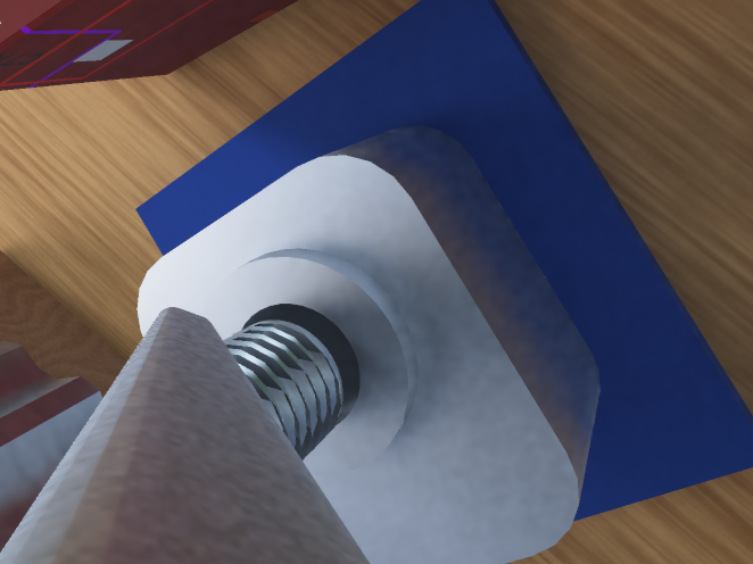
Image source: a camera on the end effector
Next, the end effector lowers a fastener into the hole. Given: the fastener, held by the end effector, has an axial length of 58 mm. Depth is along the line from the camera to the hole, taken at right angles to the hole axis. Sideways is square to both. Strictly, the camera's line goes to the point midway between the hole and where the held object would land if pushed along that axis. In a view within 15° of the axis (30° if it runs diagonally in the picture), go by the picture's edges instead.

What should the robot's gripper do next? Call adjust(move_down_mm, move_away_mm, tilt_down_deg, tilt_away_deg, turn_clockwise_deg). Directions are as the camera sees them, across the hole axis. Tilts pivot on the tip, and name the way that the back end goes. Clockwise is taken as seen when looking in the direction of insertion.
adjust(-0.2, 0.0, 3, 0, 0)
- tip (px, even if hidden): (284, 381)
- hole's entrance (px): (295, 368)
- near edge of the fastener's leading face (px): (322, 345)
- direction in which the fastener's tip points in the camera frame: [0.48, -0.20, 0.85]
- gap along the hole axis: 3.6 mm
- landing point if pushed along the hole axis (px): (296, 369)
